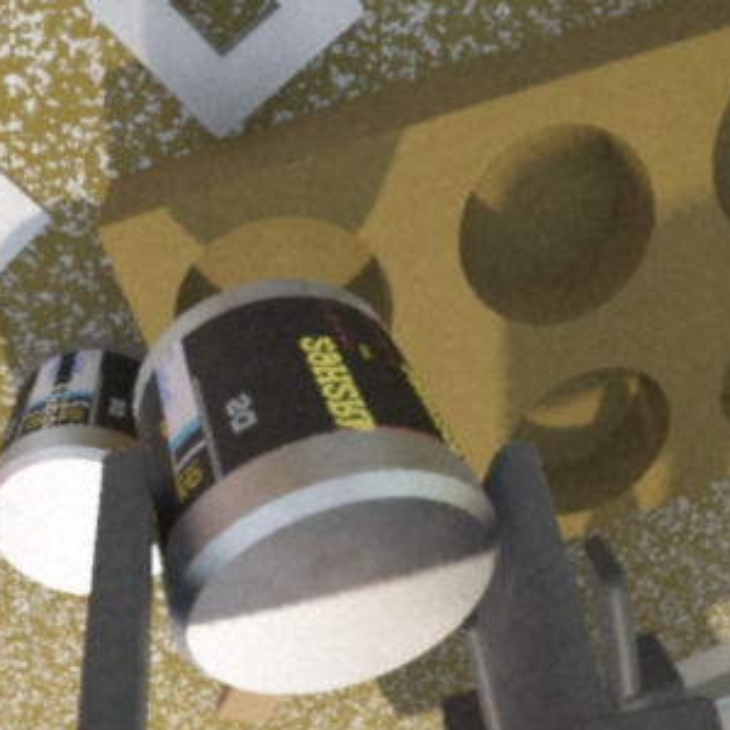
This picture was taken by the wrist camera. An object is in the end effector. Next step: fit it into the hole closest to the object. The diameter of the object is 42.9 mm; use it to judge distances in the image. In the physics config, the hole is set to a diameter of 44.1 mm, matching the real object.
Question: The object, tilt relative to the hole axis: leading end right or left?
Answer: left

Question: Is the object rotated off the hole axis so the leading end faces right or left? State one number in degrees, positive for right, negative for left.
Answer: -8

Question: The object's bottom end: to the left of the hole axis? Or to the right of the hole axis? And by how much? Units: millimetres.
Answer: left, 5 mm

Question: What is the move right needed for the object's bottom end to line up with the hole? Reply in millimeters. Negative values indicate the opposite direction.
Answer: 5

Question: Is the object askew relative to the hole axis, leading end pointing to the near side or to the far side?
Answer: near side

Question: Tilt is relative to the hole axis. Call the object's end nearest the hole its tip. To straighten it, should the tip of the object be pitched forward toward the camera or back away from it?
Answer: The tip should be pitched back away from the camera.

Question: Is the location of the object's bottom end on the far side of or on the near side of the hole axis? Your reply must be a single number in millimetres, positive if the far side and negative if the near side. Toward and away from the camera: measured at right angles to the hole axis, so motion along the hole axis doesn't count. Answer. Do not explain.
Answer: -6

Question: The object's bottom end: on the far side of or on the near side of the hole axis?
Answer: near side

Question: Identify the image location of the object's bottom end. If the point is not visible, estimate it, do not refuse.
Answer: (265, 386)

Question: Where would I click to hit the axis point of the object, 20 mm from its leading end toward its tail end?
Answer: (296, 470)

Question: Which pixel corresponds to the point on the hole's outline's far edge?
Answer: (297, 408)

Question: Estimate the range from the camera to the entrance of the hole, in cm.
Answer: 16.6 cm

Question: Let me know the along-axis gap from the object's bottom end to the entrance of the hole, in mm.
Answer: 32 mm

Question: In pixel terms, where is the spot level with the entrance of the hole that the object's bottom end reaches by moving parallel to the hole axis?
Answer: (255, 295)
